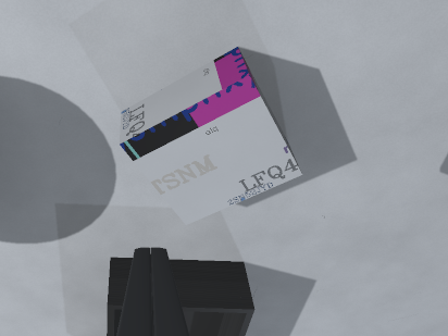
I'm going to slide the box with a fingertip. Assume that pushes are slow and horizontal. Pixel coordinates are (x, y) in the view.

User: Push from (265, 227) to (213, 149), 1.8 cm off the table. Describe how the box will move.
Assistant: It slides along with almost no turn.
